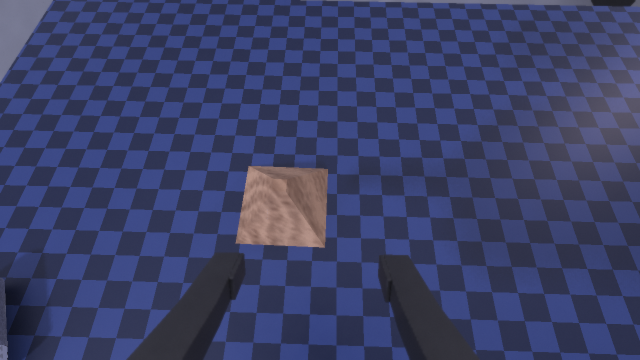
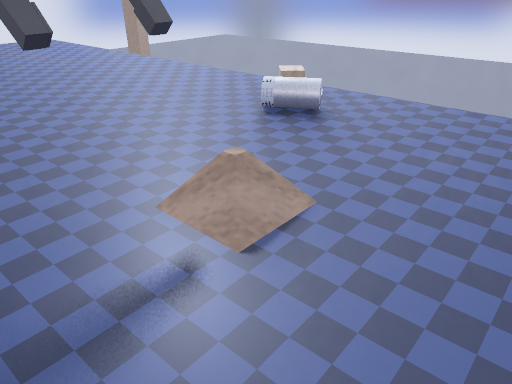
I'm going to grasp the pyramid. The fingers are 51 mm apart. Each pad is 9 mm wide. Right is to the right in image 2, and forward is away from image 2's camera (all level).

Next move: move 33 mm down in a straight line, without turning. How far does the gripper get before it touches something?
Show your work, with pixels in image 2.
Path of the gripper's tip: (106, 34) to (118, 105)
Height above the table: 78 mm to 45 mm
Nothing is in the way.
Answer: All the way
